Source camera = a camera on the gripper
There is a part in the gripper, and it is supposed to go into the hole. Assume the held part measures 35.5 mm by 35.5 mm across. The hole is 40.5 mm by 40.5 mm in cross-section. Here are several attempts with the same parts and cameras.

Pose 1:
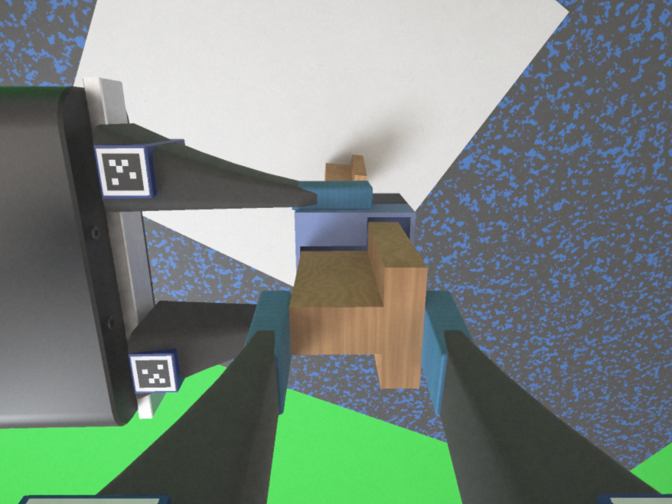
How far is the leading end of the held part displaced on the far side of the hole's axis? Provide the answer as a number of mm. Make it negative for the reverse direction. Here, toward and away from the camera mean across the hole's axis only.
-0.9
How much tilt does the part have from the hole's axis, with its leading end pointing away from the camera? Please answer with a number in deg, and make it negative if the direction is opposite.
0
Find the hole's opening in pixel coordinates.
(354, 270)

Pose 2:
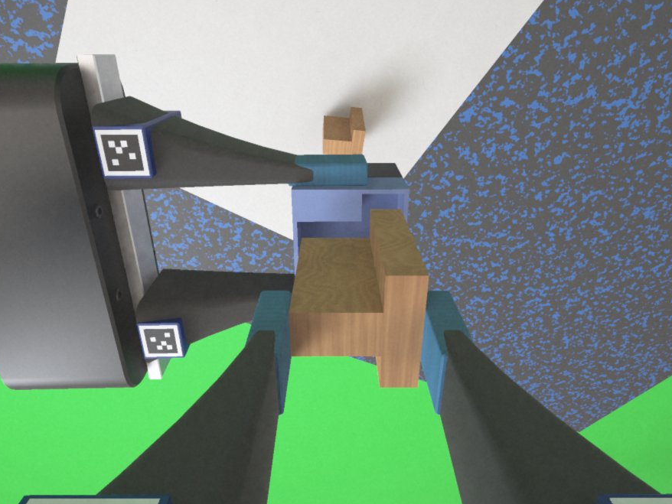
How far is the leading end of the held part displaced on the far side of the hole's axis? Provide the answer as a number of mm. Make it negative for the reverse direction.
0.0
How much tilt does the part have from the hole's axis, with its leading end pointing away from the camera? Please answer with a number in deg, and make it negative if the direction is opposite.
0
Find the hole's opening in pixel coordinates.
(349, 244)

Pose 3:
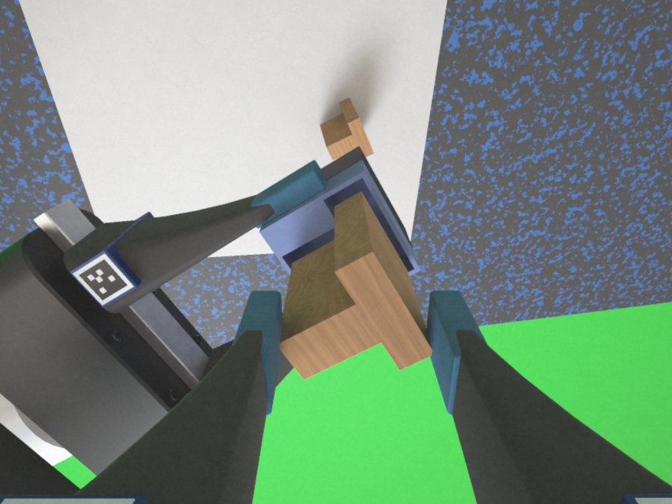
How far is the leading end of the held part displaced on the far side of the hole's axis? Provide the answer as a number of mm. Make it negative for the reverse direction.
+1.2
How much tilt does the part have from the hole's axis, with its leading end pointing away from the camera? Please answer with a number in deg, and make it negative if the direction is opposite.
0
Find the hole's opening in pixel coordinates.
(341, 251)

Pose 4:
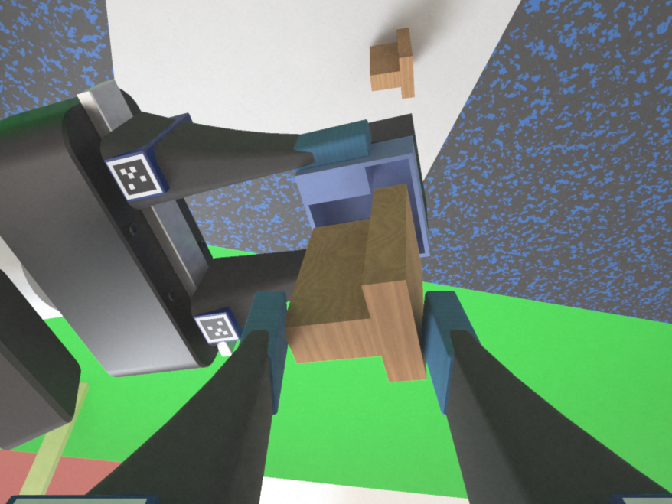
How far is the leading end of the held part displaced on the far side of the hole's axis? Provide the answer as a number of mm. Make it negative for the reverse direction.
-0.3
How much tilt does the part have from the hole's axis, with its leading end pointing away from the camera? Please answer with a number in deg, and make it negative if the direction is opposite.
0
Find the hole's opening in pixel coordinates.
(364, 217)

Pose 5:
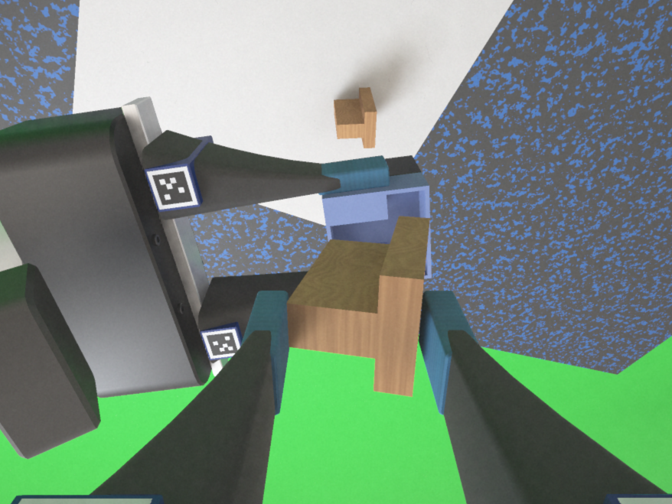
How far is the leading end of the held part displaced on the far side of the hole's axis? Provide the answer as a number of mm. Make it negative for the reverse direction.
-6.3
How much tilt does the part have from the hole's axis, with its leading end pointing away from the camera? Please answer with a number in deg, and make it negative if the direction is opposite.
+9
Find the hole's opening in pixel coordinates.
(379, 240)

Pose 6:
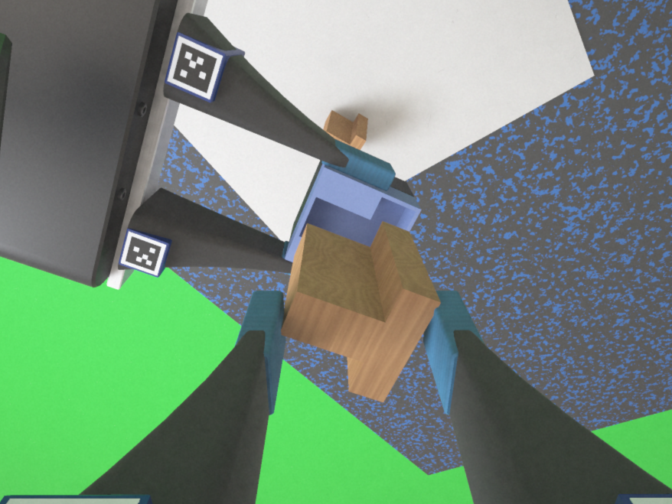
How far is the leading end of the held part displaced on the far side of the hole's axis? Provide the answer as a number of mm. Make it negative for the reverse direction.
-2.2
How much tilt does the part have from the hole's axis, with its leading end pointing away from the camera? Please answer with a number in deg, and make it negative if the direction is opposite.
+1
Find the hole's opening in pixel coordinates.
(351, 235)

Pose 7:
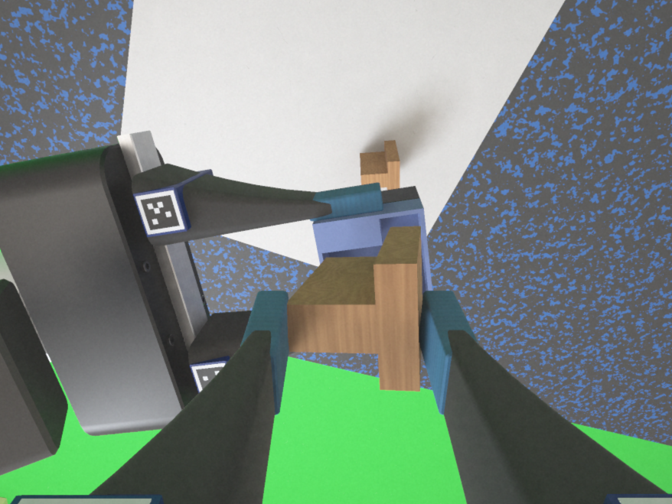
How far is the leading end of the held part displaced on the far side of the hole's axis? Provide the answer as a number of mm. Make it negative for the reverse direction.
-3.1
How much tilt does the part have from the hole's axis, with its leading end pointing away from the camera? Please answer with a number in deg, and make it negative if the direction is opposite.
+6
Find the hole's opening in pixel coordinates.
(374, 268)

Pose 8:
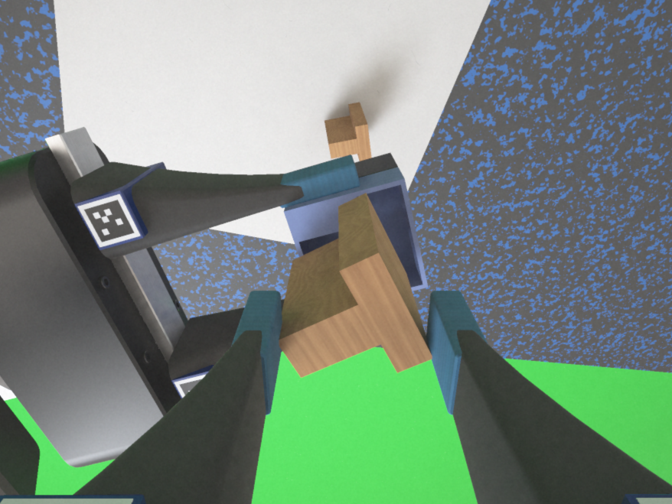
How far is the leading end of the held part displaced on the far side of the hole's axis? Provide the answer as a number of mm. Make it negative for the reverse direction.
+1.2
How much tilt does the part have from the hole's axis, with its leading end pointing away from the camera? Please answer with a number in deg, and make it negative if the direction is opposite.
0
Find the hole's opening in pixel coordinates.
(358, 251)
